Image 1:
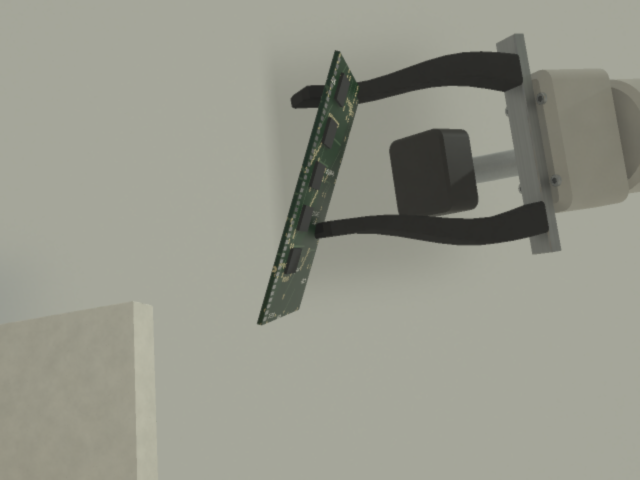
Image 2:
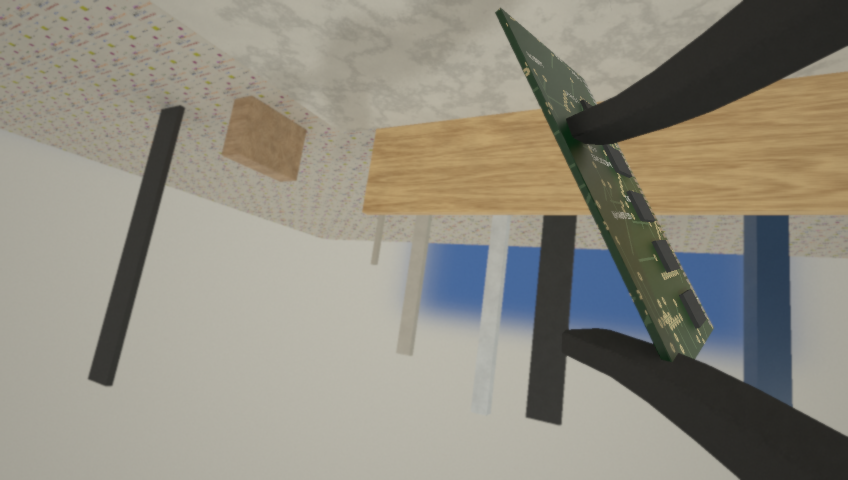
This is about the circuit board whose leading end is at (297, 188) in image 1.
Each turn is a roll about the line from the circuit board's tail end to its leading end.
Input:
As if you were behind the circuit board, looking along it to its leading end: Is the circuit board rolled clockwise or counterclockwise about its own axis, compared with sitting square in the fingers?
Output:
counterclockwise
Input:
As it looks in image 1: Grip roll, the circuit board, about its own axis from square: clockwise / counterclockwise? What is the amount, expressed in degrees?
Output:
clockwise, 26 degrees
